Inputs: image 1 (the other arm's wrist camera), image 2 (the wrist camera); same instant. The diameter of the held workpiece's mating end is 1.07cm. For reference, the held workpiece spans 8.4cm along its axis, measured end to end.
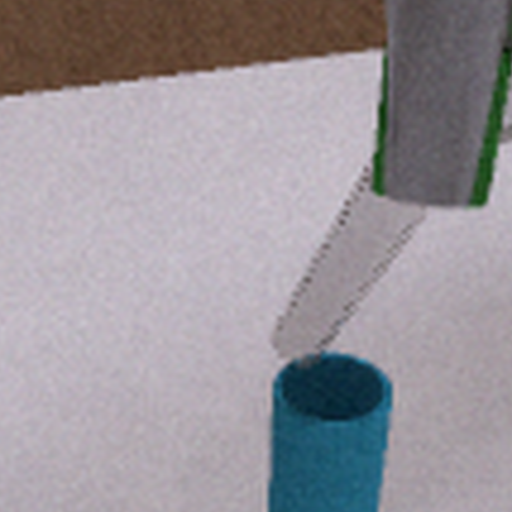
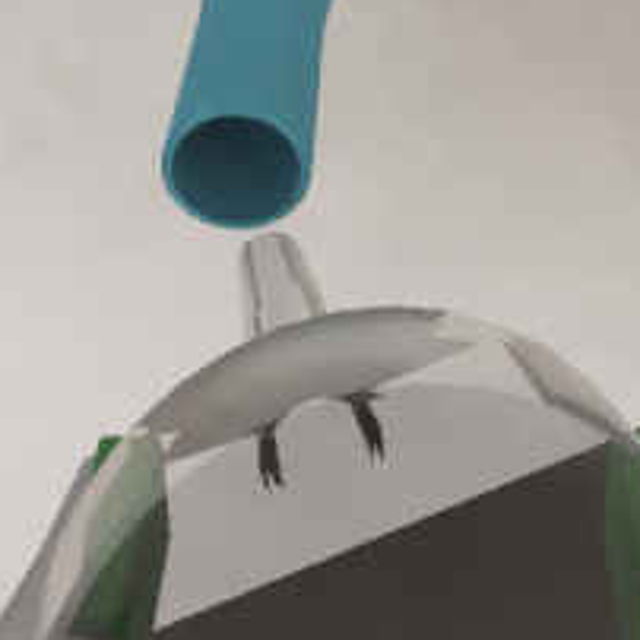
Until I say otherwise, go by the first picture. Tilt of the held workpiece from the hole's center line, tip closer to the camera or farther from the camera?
Farther
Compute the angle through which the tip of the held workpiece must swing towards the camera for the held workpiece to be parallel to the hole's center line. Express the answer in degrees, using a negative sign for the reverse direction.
15
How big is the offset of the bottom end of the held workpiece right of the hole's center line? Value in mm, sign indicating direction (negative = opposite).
-6.2
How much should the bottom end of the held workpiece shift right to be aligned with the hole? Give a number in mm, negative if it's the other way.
6.2
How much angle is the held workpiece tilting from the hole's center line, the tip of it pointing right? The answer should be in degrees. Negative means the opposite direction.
-20
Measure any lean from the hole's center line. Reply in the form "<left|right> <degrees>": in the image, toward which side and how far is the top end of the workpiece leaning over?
right 20
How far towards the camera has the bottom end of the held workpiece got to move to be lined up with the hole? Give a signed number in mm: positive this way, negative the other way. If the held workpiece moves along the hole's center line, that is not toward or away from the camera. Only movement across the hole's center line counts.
-4.1
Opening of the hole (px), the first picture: (332, 387)
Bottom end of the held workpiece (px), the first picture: (296, 342)
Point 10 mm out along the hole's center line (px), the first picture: (336, 339)
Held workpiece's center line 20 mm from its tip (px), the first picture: (347, 265)
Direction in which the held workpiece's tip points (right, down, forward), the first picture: [-0.22, 0.49, 0.84]
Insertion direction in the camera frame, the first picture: [0.07, 0.75, 0.66]
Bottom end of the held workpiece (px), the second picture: (270, 266)
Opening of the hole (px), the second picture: (236, 170)
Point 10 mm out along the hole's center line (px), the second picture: (227, 221)
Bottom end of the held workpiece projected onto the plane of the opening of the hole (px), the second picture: (278, 203)
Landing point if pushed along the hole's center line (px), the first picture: (293, 401)
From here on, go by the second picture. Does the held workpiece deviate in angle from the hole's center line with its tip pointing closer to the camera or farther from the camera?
Farther
